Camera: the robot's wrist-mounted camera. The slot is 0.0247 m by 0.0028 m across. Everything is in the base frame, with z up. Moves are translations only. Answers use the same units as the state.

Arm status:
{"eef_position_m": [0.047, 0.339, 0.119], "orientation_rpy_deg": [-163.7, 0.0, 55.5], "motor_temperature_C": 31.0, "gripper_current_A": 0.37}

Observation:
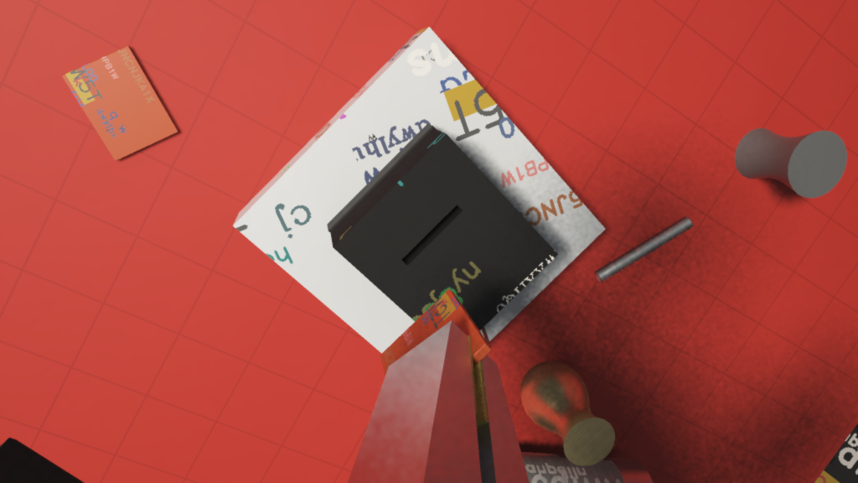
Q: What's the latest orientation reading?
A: [-163.7, 0.0, 55.5]

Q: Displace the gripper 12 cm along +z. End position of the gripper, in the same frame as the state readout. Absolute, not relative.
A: [0.047, 0.339, 0.239]
